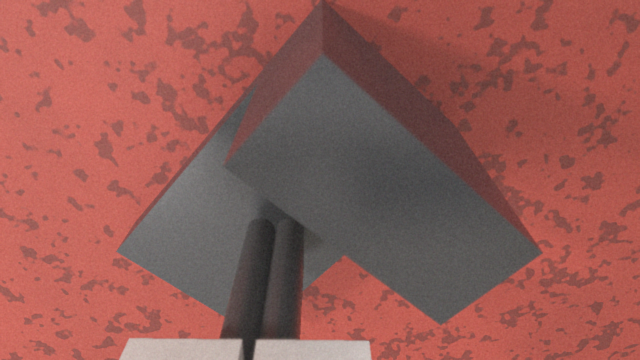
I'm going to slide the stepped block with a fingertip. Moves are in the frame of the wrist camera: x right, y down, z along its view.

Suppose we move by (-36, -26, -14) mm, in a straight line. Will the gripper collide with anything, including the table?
No.
